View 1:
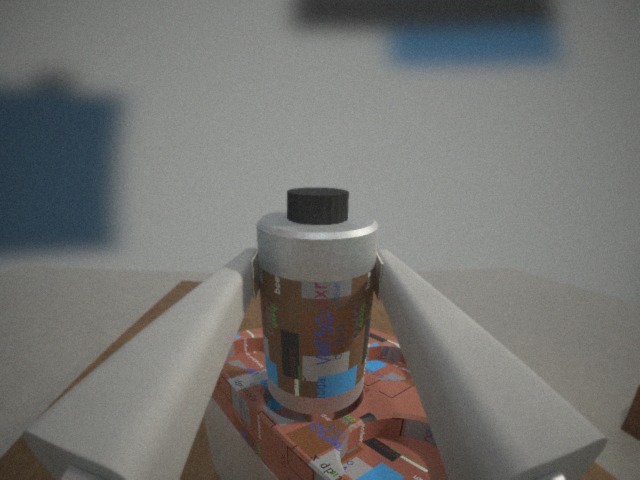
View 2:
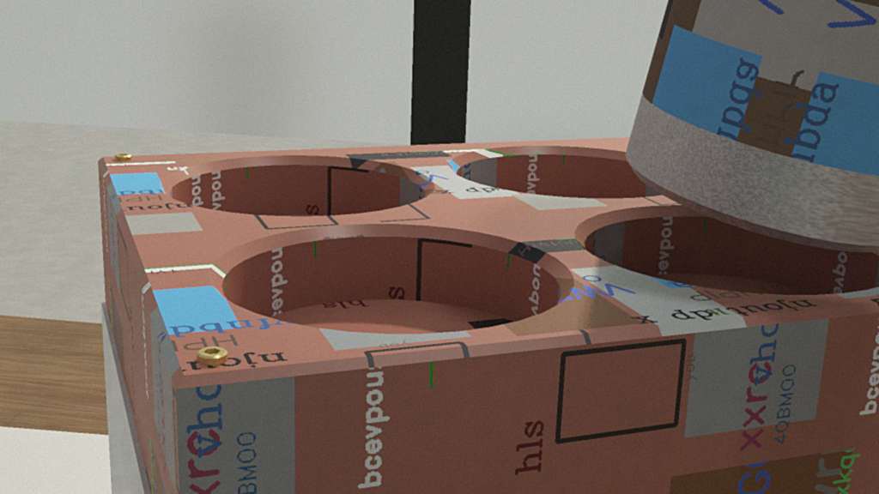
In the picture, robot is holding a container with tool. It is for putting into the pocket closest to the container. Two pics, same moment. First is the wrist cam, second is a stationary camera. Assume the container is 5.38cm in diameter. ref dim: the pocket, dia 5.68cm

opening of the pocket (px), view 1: (311, 391)
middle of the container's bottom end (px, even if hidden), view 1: (315, 382)
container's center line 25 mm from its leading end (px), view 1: (315, 347)
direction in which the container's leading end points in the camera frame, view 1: [-0.02, 0.96, 0.28]
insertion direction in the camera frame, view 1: [-0.03, 0.99, 0.10]
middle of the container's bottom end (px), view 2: (762, 199)
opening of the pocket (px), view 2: (735, 243)
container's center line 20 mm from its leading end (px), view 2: (796, 96)
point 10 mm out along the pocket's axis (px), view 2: (741, 192)
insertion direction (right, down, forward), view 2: [-0.03, 0.96, 0.28]
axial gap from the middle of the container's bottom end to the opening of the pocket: 8.6 mm
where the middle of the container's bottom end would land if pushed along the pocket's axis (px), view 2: (757, 243)
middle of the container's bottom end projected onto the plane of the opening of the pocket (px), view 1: (315, 394)
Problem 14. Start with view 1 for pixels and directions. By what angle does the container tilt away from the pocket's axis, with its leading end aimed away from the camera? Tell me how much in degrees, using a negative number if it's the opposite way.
11
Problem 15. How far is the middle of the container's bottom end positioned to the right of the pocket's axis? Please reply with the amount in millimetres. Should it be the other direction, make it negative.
2.0
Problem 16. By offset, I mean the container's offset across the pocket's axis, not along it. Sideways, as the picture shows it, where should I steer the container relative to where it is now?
Further left
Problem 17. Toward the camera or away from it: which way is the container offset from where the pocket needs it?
Toward
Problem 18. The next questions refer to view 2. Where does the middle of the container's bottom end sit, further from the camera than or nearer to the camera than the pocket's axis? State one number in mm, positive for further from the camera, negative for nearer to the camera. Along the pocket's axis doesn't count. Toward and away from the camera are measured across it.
1.9
